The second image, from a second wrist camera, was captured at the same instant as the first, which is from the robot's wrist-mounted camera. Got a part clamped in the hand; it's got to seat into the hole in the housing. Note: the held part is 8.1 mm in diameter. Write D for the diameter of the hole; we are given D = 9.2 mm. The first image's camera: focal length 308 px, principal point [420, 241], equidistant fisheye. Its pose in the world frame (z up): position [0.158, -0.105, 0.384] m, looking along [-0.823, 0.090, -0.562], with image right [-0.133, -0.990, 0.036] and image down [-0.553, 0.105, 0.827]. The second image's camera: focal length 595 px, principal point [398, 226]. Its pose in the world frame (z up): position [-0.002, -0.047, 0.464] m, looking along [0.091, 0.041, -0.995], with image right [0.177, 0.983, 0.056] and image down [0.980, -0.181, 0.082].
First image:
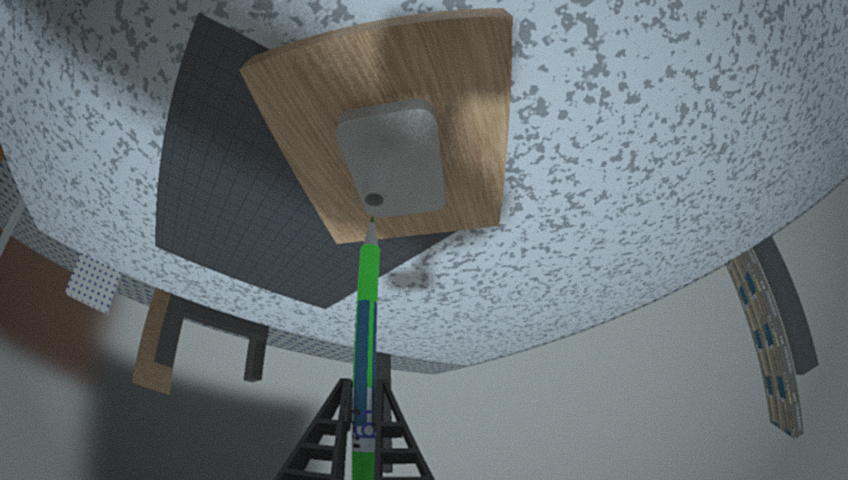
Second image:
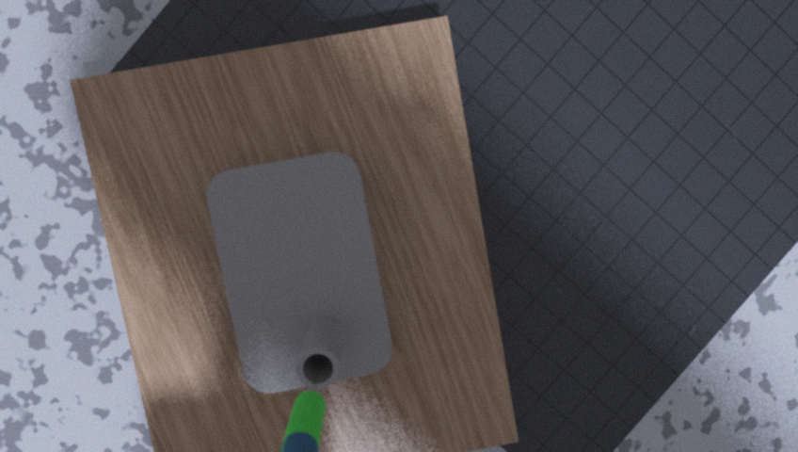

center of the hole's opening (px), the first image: [374, 199]
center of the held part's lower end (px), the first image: [372, 216]
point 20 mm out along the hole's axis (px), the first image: [371, 234]
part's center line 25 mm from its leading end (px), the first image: [369, 264]
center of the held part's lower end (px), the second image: [315, 382]
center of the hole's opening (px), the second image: [318, 368]
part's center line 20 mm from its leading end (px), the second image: [308, 409]
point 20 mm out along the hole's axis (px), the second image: [312, 392]
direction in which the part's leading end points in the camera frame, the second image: [-0.06, -0.08, 0.99]
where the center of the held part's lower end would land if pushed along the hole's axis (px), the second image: [318, 370]
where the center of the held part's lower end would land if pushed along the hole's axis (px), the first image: [374, 199]

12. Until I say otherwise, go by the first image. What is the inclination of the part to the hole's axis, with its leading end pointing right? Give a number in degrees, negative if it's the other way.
0
